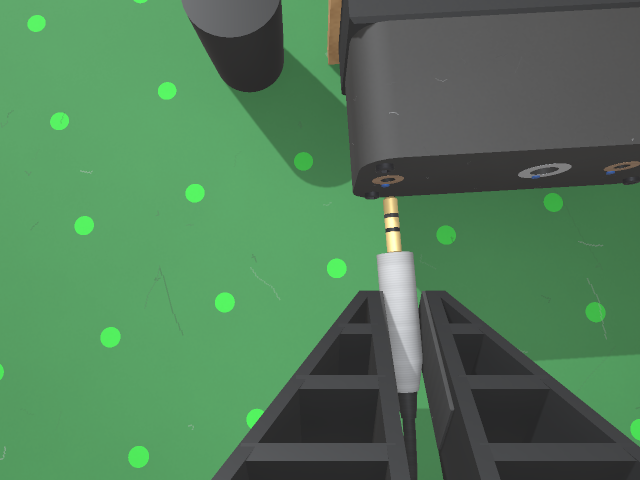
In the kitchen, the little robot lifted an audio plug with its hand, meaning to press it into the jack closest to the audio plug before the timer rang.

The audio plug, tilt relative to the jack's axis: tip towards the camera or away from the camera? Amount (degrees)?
0°
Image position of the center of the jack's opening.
[387, 179]
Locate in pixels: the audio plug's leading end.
[389, 197]
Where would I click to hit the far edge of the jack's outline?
[388, 181]
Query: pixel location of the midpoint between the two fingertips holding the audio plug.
[399, 311]
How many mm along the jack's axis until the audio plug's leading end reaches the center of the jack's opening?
5 mm
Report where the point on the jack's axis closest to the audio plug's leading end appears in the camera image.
[389, 197]
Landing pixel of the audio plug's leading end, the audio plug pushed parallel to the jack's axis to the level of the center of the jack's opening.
[388, 179]
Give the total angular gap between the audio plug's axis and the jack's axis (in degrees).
0
